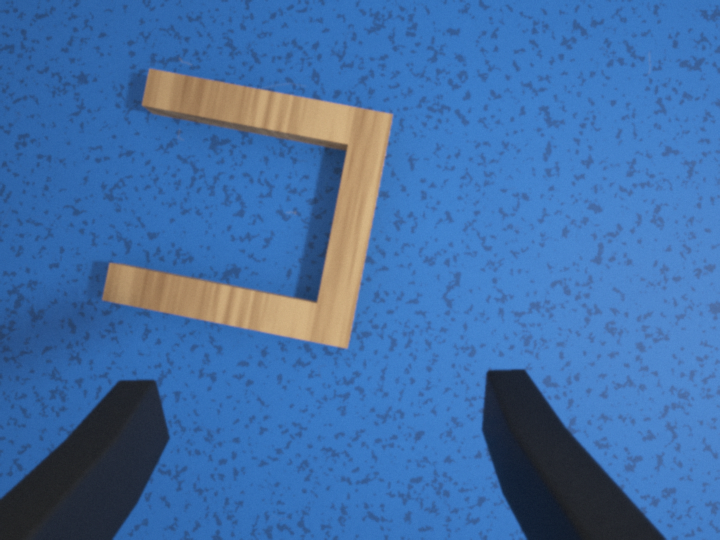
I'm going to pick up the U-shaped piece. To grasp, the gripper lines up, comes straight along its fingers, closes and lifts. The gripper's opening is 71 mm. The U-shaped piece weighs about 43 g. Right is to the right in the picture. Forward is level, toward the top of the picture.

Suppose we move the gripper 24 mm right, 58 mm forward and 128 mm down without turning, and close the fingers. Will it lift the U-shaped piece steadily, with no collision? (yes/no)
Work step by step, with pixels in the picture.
Open fingertips: (323, 221) and (470, 216)
Their height above the table: 8 mm
Way in: clear.
The fingers overlap it by 9 mm from their tips.
Width at the pads: 20 mm
Once gripped, the pads press on it head-on.
Weight: about 43 g
Center of mass: (275, 213)
The pads can hold that.
Answer: yes
